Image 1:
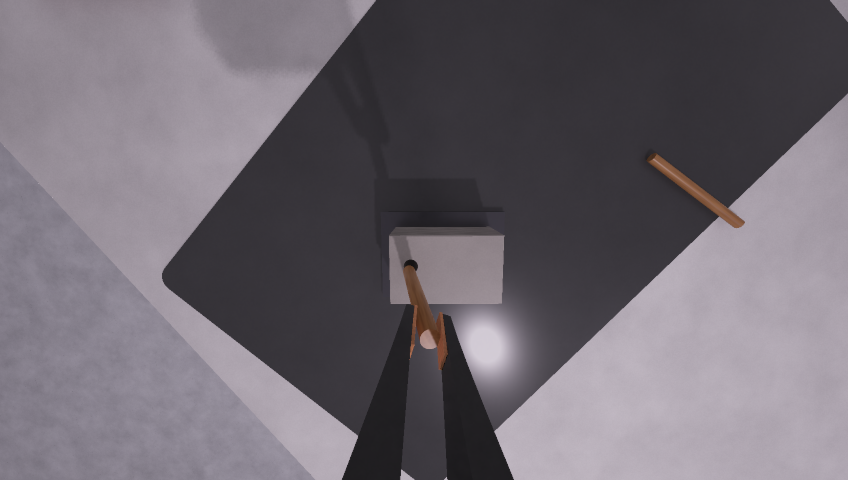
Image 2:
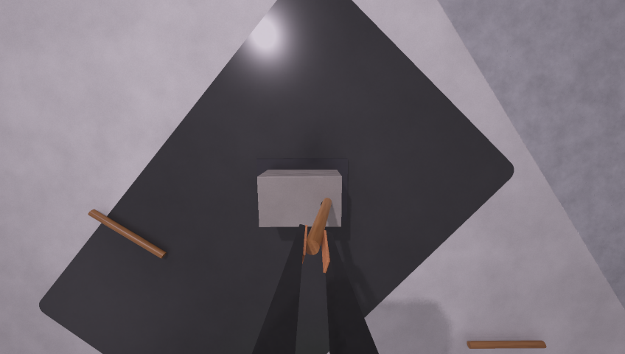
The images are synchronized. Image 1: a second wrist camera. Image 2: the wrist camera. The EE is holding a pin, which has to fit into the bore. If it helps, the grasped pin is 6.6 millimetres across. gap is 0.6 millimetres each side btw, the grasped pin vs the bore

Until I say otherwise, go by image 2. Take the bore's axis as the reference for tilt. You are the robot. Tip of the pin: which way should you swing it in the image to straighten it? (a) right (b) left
b

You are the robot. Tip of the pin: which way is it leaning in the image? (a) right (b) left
a

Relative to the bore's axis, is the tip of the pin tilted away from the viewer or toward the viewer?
Away

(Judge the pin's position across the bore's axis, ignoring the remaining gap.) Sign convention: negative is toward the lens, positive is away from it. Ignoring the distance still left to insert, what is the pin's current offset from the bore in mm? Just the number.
-2.4

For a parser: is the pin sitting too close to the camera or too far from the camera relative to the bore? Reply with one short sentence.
It is too close to the camera.

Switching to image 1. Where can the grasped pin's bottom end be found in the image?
x=409, y=271

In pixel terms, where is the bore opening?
x=410, y=266

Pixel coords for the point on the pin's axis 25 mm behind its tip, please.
x=413, y=286

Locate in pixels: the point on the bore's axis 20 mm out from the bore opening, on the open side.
x=408, y=276

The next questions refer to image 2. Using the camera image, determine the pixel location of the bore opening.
x=325, y=205

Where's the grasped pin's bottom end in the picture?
x=327, y=202

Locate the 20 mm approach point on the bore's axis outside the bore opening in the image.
x=327, y=213

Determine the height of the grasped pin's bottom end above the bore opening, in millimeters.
0.6

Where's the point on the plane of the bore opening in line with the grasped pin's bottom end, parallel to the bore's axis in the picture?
x=327, y=201

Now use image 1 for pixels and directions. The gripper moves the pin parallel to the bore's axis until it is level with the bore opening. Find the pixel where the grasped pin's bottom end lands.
x=409, y=271
